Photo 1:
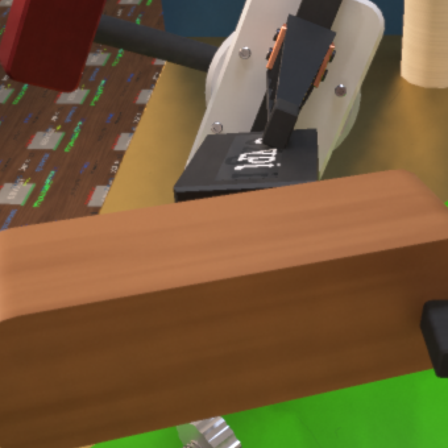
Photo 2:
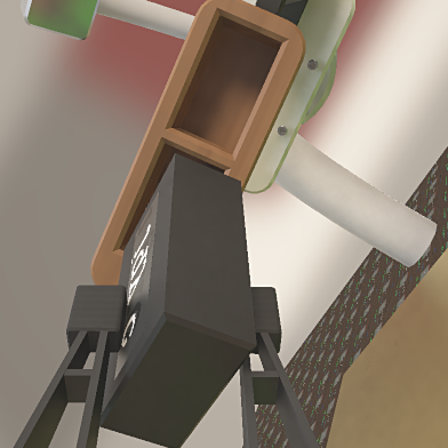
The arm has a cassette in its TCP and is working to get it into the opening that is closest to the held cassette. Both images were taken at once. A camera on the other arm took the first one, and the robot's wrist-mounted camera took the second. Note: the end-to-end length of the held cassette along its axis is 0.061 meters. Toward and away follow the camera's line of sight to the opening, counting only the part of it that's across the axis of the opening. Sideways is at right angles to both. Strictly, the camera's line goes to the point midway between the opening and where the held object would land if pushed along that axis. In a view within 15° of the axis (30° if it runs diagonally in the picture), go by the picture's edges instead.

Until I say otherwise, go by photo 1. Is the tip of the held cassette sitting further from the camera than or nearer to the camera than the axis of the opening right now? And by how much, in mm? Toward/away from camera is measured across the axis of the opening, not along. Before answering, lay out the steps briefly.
Tip at (246, 222), opening at (283, 247)
Gap along the axis ≈ 17.2 mm
Pushed straight in, it lands at (270, 265)
Its miss has a component of 9.0 px further from the camera
Scale that way ≈ 3.48 px/mm
Offset = 9.0 / 3.48 = 2.6 mm
Answer: 2.6 mm further

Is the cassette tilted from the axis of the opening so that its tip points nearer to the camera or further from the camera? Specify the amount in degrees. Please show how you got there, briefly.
Tip at (246, 222)
50 mm back along its center line: (261, 168)
If it were straight, that would be at (195, 130)
The difference has a component of 56.3 px further from the camera
At about 2.85 px/mm, that's 56.3 / 2.85 = 19.8 mm
Its rear end leans asin(19.8 / 50) = 23° that way, so its tip points nearer to the camera
Answer: 23 degrees nearer

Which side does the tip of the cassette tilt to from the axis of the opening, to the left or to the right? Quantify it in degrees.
13 degrees left

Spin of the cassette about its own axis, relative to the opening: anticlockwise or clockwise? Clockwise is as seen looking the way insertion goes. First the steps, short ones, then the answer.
Across its tip, its midline runs from (180, 225) to (314, 219)
Matched to the opening, that would run from (179, 221) to (314, 223)
So it's rolled about 3° clockwise
Answer: Clockwise

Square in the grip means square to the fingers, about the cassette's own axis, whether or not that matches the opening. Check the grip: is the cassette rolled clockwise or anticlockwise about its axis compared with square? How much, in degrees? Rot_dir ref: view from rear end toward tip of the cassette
25 degrees clockwise

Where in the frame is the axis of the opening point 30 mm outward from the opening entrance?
(242, 178)

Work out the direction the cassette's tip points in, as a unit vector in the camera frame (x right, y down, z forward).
[-0.12, 0.29, -0.95]

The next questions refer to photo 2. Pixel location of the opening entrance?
(170, 210)

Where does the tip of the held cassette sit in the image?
(180, 215)

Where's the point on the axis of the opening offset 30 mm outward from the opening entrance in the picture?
(153, 224)

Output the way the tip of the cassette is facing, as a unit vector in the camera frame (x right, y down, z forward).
[0.00, -0.55, 0.83]

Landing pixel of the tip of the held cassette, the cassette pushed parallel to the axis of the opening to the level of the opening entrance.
(187, 207)
